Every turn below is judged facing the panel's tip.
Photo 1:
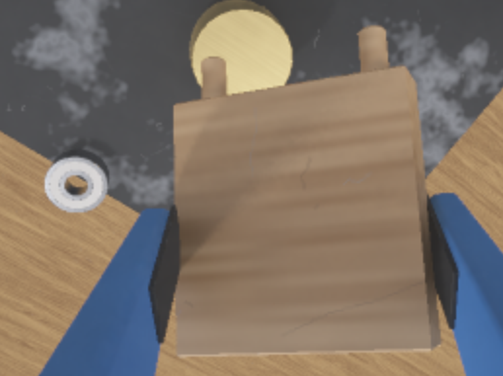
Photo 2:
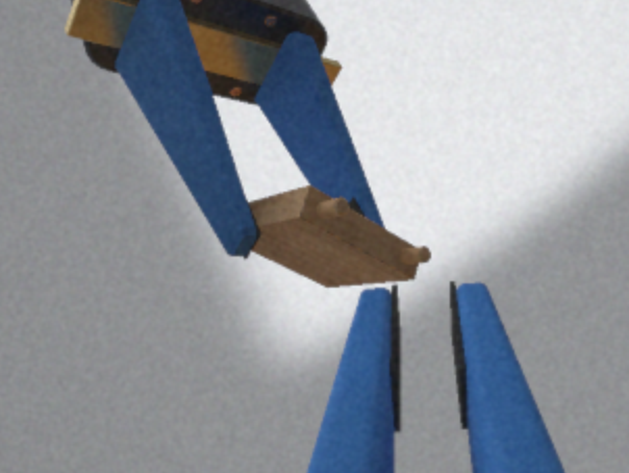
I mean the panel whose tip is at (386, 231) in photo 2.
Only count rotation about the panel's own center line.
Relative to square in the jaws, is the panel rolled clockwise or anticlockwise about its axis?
Clockwise
